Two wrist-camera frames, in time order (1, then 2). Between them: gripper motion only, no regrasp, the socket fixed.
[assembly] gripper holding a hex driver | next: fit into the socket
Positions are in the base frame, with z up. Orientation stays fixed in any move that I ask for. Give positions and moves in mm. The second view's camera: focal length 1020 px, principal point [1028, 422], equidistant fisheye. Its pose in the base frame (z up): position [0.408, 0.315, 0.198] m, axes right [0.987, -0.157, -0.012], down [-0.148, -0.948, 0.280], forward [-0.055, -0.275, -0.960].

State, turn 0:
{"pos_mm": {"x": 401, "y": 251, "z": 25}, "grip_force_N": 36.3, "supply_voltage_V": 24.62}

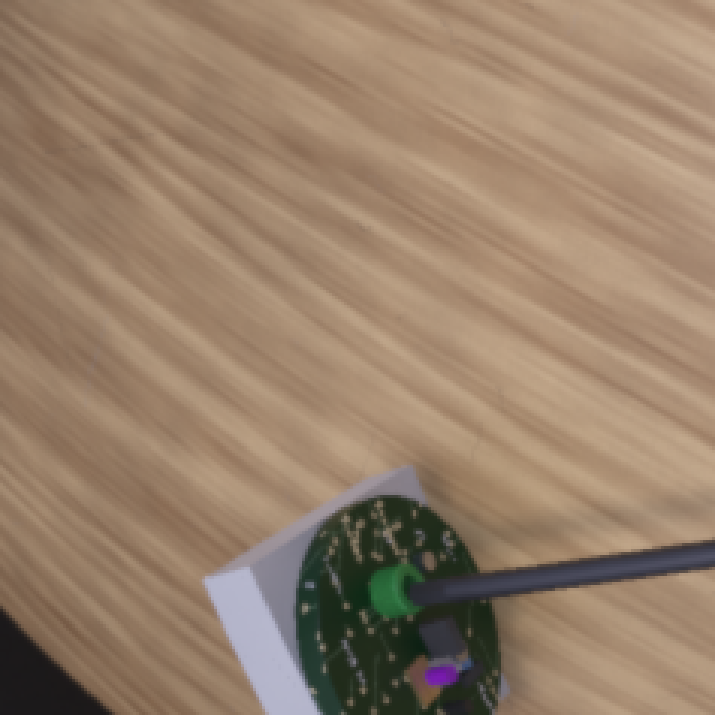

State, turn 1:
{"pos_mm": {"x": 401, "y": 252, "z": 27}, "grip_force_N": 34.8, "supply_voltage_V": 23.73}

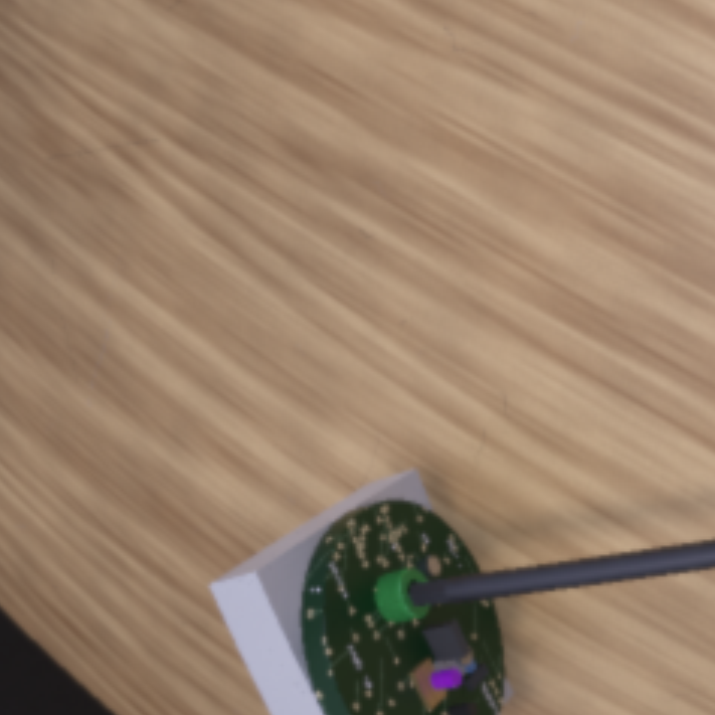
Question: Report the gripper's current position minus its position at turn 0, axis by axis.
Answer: {"x": 0, "y": 1, "z": 2}

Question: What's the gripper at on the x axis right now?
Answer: 401

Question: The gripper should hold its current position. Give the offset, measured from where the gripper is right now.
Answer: {"x": 0, "y": 0, "z": 0}

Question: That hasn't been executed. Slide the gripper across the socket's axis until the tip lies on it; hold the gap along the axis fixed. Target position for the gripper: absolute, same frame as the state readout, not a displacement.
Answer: {"x": 401, "y": 252, "z": 25}
